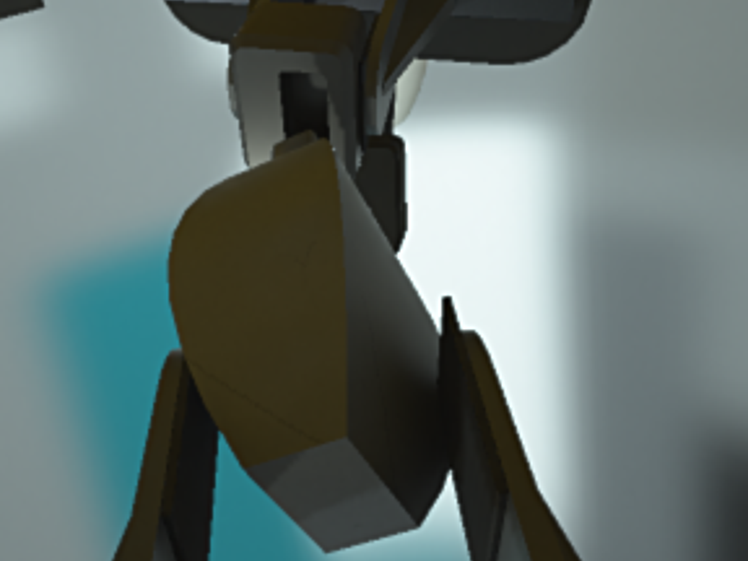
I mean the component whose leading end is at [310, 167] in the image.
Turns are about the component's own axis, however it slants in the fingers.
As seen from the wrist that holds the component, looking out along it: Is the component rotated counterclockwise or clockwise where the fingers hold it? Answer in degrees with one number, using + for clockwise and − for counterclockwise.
-23
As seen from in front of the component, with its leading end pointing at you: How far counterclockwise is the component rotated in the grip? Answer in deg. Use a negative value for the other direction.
-23
